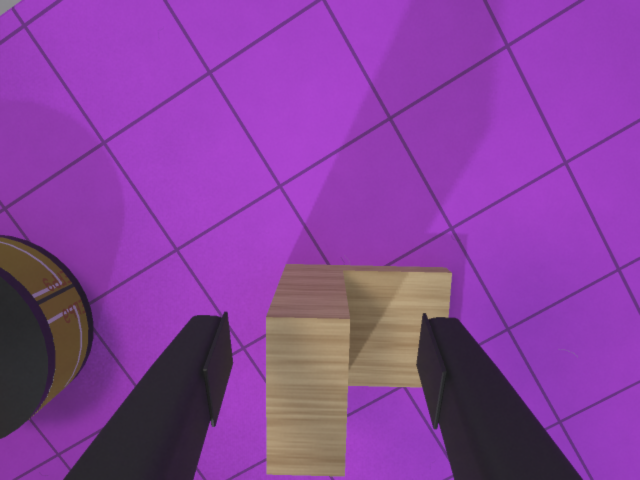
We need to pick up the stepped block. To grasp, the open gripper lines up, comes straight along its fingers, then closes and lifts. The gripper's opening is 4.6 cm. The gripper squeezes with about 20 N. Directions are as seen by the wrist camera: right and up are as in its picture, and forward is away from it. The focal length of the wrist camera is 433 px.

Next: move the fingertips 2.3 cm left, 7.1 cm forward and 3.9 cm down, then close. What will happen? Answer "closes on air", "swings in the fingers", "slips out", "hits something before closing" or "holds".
hits something before closing
